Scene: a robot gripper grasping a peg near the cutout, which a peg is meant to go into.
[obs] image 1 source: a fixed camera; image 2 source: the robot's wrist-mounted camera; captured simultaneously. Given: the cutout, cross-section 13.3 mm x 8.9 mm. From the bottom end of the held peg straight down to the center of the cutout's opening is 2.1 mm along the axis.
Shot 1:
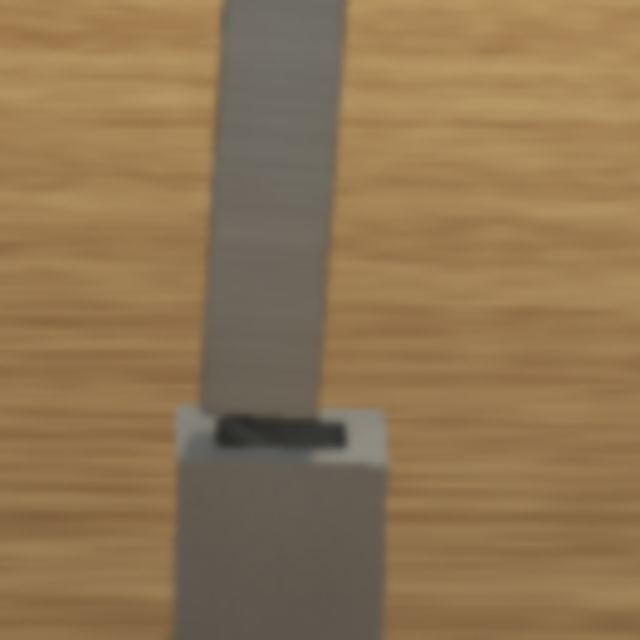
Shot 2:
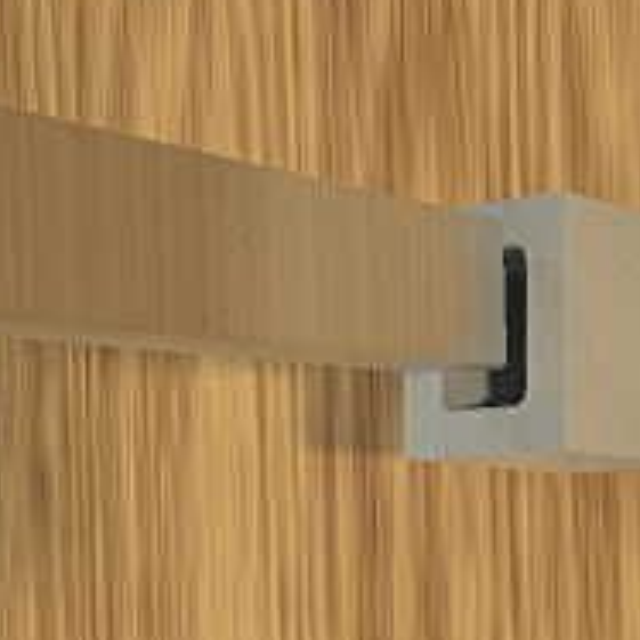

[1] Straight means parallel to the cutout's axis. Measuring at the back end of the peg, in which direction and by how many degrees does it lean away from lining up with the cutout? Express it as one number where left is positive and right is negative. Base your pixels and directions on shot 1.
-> -3.1°

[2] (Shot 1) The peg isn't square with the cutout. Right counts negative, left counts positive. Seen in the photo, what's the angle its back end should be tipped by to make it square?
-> 3.1°

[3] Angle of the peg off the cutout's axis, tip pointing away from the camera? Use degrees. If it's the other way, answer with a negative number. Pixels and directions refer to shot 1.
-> -7.3

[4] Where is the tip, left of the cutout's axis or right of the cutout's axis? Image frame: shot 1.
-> left

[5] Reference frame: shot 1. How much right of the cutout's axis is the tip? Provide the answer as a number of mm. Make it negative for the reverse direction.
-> -2.4

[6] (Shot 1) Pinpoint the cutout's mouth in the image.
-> [281, 433]

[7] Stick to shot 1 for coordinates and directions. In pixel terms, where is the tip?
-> [257, 413]

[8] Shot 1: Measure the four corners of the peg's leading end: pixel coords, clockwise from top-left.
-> [202, 402], [311, 410], [312, 424], [202, 415]

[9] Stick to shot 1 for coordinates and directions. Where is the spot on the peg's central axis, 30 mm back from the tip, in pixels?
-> [277, 116]

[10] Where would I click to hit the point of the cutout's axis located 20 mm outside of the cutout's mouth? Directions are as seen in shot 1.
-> [283, 243]

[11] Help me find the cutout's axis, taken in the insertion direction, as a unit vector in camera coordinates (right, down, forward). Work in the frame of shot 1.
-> [-0.06, 0.90, 0.44]

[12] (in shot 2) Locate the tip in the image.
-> [466, 297]

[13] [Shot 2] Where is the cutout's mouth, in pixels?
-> [481, 329]

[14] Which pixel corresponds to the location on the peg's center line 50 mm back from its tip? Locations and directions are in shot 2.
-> [62, 235]

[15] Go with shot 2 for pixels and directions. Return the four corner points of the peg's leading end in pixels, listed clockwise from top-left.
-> [430, 234], [499, 226], [503, 361], [434, 367]

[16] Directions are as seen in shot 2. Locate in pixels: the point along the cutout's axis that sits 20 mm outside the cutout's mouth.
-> [324, 300]

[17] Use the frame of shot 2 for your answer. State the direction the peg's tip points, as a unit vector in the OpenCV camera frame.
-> [0.51, -0.05, 0.86]

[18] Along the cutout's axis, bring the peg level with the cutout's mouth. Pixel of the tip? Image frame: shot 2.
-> [482, 300]

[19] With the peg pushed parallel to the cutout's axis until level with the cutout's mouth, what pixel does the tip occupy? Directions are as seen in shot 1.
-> [257, 433]

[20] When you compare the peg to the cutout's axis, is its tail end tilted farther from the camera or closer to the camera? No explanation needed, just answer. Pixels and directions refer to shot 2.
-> closer
